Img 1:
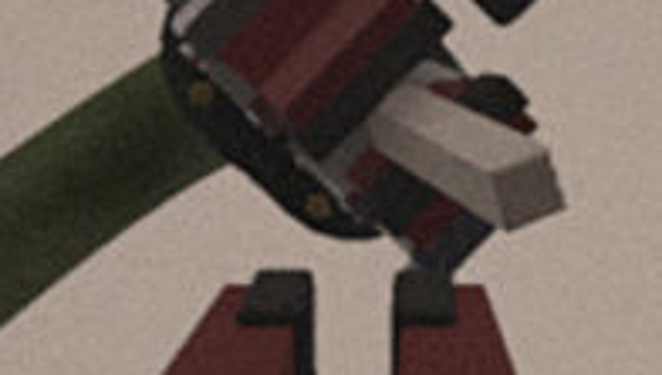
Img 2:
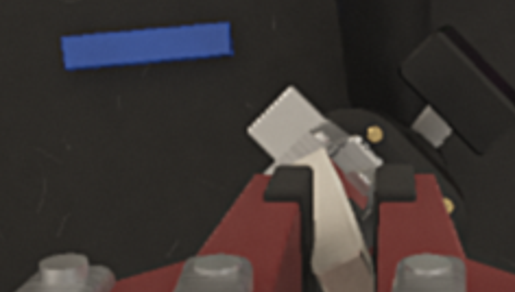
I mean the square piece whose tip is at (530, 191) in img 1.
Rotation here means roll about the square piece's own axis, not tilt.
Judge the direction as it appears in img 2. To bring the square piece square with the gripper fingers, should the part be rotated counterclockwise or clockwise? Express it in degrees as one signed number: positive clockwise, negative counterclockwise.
+25

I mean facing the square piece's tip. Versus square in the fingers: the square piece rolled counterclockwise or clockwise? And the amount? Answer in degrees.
clockwise, 25°

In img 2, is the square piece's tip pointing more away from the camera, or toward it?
away

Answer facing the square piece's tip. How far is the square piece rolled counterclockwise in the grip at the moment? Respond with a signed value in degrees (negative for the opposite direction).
-25

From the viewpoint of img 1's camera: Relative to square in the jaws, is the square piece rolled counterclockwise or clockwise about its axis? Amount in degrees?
clockwise, 25°
